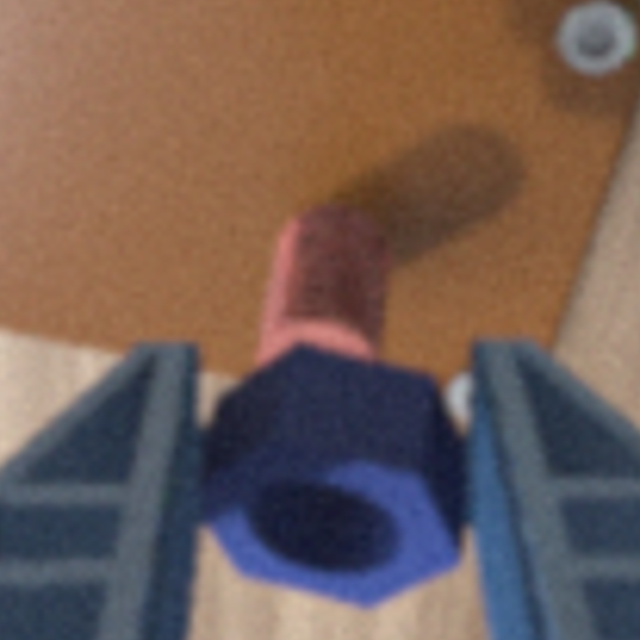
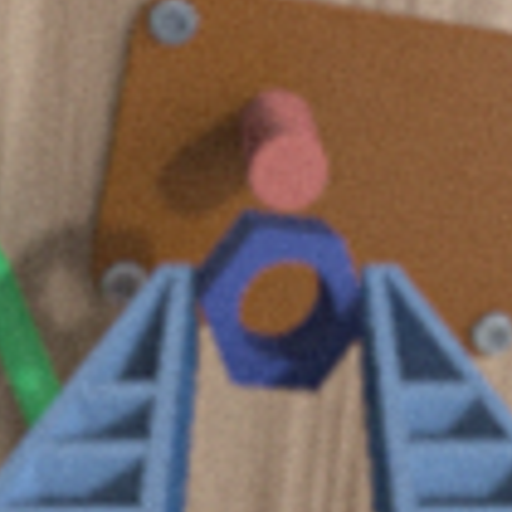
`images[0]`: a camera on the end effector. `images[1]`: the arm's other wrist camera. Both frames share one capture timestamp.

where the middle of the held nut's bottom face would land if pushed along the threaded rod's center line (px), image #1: [360, 302]
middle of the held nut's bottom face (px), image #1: [346, 426]
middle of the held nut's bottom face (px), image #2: [271, 286]
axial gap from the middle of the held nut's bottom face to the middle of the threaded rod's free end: 14.5 mm
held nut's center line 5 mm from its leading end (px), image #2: [280, 300]
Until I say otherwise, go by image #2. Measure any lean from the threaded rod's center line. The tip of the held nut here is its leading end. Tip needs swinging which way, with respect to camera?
Toward the camera.
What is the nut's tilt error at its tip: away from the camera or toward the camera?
The tip is off by 10° away from the camera.
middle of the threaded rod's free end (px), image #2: [288, 174]
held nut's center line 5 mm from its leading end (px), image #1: [333, 485]
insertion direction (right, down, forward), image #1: [0.08, -0.54, 0.84]
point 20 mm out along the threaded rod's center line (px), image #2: [307, 251]
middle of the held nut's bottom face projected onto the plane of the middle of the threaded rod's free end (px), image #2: [261, 227]
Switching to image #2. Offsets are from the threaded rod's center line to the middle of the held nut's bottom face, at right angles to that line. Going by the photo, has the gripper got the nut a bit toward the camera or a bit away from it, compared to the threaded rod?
A bit away from the camera, 5.9 mm.
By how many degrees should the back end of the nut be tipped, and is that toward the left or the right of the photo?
8°, toward the left.
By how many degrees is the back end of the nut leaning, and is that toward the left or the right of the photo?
8°, toward the right.
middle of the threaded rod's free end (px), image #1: [317, 369]
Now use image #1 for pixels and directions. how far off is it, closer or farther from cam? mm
closer, 7.0 mm
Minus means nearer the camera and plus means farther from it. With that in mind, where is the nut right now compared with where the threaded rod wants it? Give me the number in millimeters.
-7.0 mm
